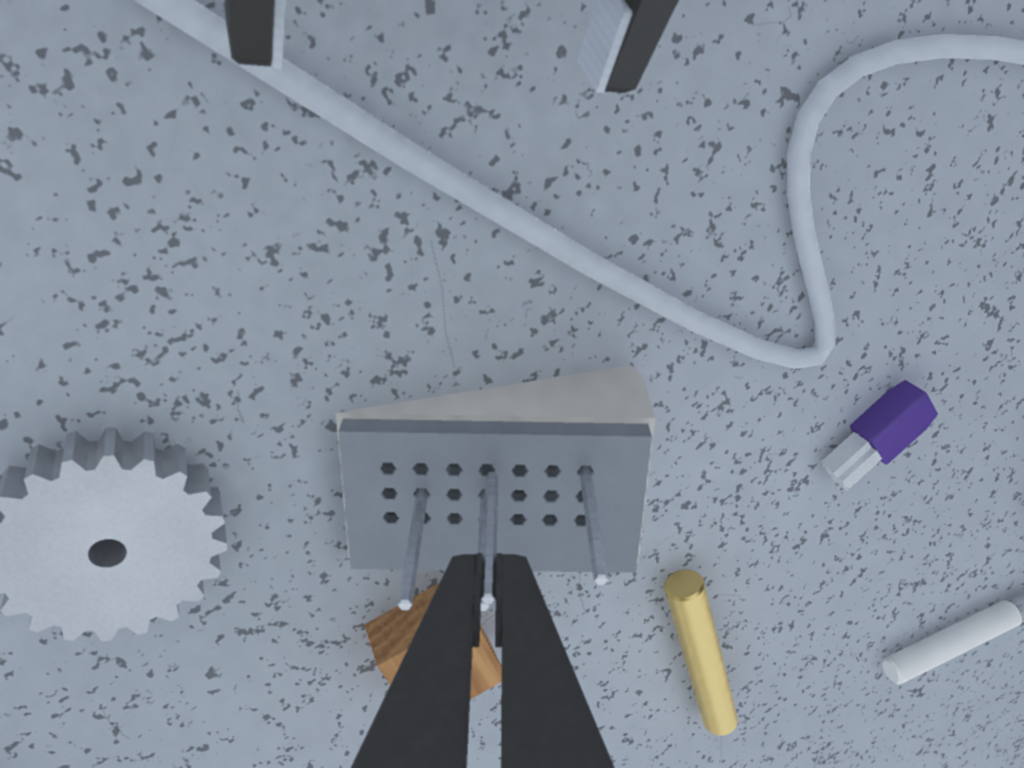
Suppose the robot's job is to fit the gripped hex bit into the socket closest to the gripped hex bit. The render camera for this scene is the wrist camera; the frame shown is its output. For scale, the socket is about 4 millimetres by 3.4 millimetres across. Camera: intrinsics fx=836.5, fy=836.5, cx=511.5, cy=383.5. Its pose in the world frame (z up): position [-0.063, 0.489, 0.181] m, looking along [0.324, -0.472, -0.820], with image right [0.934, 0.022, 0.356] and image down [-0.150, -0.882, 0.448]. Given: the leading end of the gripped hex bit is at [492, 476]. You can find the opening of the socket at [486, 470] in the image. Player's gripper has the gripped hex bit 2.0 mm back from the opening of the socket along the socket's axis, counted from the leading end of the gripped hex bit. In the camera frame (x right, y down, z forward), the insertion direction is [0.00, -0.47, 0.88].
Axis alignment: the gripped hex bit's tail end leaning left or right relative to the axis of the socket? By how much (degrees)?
0°
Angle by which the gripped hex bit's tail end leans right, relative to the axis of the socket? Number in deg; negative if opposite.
0
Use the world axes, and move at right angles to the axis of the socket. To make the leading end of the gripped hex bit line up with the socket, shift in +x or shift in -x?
-x
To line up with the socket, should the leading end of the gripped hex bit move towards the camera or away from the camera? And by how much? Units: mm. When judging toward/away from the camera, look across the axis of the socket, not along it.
0.2 mm towards
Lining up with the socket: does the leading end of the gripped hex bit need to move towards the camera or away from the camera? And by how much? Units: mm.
0.2 mm towards
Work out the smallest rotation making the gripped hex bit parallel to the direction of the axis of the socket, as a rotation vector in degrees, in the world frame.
[0, 0, 0]
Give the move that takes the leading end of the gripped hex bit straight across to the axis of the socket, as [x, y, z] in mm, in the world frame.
[-1.2, 0.2, -0.5]
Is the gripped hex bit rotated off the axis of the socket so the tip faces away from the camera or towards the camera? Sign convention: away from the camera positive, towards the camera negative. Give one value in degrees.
0
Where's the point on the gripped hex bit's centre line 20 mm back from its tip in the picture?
[490, 527]
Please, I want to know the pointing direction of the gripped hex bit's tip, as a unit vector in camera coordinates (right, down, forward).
[0.00, -0.47, 0.88]
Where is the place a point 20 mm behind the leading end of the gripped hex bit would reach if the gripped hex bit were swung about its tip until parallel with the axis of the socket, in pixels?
[490, 526]
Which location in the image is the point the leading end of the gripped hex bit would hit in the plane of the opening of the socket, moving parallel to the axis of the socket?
[492, 471]
